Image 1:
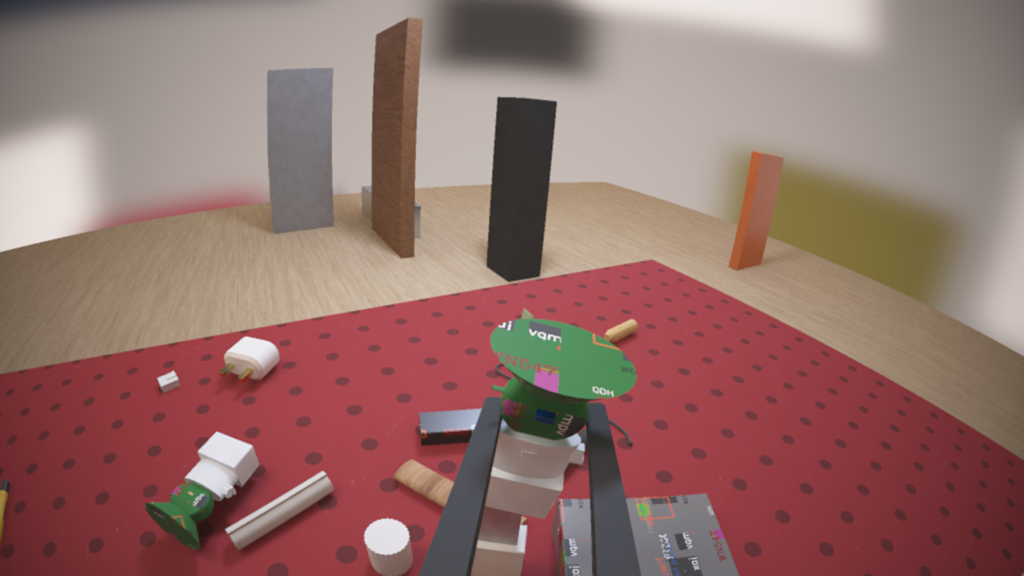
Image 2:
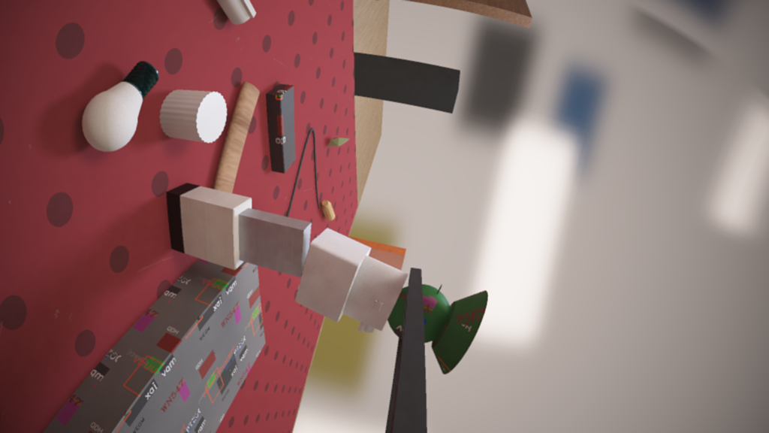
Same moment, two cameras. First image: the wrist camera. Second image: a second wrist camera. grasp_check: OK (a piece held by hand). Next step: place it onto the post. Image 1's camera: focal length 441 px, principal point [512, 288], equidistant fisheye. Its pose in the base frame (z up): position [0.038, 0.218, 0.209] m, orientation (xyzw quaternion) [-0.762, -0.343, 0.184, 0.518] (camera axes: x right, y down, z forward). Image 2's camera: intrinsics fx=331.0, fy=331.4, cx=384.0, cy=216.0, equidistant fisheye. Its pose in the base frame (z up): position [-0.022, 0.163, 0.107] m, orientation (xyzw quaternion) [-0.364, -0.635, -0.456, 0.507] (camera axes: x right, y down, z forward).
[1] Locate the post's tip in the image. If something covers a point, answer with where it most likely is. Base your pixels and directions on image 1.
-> [495, 491]

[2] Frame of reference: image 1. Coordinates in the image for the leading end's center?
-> [507, 492]

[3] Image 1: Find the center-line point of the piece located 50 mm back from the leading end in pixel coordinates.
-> [542, 411]

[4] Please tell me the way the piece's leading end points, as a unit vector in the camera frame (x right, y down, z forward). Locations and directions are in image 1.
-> [-0.23, 0.84, 0.50]

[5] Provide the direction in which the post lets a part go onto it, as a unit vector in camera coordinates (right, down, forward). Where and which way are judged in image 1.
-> [-0.07, 0.92, 0.40]

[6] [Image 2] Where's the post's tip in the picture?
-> [305, 250]

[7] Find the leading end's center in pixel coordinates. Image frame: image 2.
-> [310, 265]

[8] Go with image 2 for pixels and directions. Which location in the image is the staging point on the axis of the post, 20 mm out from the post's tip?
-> [348, 260]

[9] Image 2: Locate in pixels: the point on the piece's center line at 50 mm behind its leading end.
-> [413, 312]

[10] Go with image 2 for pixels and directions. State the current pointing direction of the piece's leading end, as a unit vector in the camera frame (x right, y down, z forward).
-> [-0.91, -0.40, 0.11]

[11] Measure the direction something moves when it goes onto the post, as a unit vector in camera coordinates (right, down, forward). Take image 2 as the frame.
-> [-0.98, -0.21, 0.07]

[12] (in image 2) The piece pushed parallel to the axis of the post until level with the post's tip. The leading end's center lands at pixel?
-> [302, 263]

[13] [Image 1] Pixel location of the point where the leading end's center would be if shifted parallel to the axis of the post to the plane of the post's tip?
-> [507, 498]

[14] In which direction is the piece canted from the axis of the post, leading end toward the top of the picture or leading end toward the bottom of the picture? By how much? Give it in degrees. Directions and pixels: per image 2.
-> Up, 11.6°

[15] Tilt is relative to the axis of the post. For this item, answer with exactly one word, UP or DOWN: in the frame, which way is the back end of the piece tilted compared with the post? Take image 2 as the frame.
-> DOWN

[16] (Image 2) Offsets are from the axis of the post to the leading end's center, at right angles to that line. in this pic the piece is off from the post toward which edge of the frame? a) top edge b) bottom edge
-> b

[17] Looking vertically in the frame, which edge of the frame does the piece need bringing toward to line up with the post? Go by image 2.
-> The top edge

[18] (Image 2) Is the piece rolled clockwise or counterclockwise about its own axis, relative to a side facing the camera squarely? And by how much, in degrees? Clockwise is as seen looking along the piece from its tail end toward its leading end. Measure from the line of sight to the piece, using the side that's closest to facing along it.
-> Counterclockwise, 35.7°

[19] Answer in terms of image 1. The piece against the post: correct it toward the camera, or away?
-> away

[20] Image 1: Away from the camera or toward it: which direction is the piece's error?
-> Toward the camera.
